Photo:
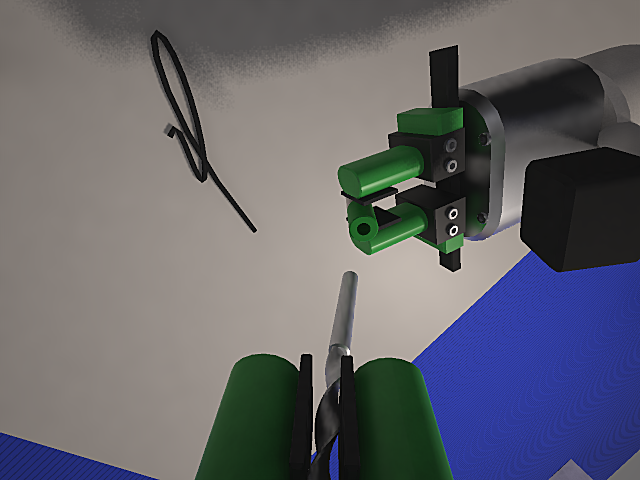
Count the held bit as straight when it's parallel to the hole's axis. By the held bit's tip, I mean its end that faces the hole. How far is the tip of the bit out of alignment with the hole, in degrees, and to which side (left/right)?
7 degrees, right
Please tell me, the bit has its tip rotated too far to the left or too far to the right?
Too far to the right.
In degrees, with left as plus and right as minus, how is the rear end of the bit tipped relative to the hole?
+7°
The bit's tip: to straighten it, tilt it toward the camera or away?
Toward, by 4°.
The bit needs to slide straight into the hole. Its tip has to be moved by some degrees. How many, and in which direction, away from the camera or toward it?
4 degrees, toward the camera.
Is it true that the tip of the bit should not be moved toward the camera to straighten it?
No
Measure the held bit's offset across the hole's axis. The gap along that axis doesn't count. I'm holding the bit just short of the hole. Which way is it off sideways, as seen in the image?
Left.
